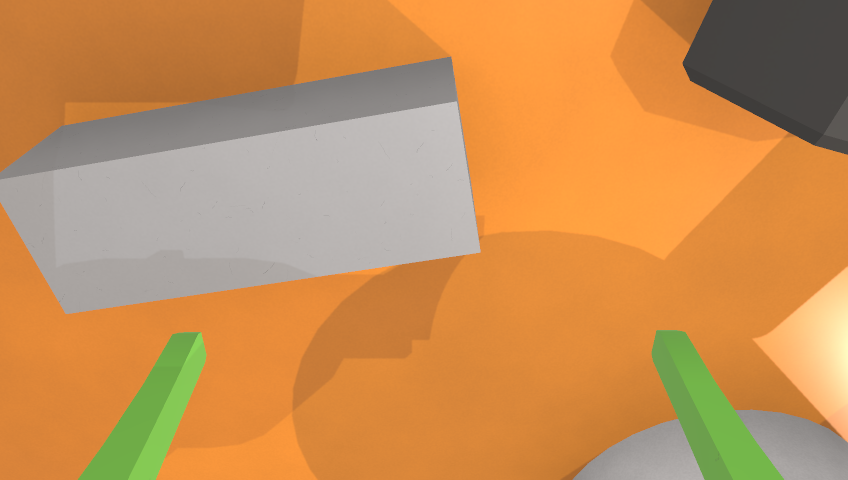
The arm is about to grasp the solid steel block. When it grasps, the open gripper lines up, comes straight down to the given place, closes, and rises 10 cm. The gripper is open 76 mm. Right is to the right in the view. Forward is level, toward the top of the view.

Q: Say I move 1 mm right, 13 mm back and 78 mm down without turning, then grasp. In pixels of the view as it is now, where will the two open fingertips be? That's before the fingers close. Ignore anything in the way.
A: [295, 197] and [564, 196]

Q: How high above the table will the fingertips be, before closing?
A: 5 mm

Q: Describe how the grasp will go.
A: A finger hits the solid steel block on the way in.
